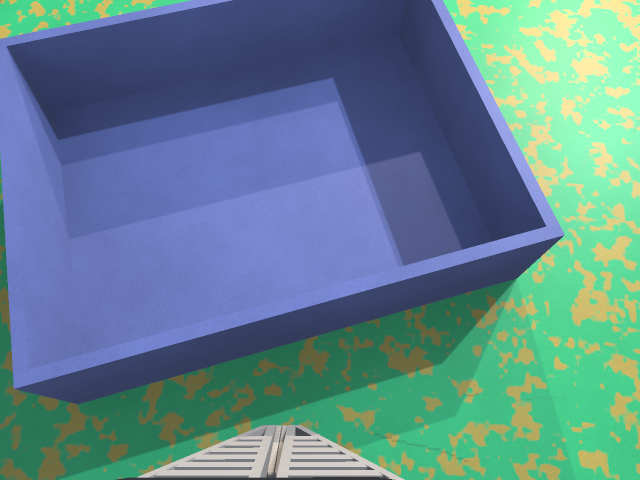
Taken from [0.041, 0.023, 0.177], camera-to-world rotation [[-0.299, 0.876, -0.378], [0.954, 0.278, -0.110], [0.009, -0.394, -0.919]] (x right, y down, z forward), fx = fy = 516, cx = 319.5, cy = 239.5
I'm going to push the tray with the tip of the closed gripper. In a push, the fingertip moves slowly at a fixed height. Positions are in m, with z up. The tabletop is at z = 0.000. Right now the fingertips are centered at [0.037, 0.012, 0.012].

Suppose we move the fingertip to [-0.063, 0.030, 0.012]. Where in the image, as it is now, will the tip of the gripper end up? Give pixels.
[419, 173]

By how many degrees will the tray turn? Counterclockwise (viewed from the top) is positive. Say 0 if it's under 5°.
28

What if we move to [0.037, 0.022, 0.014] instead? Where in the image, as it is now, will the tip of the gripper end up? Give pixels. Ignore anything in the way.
[313, 443]

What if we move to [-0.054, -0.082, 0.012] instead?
[129, 116]
